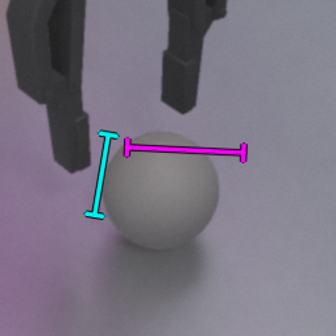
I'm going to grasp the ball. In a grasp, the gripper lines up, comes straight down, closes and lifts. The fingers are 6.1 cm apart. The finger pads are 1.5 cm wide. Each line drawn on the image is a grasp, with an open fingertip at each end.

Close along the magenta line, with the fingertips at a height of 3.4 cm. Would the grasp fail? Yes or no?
Yes
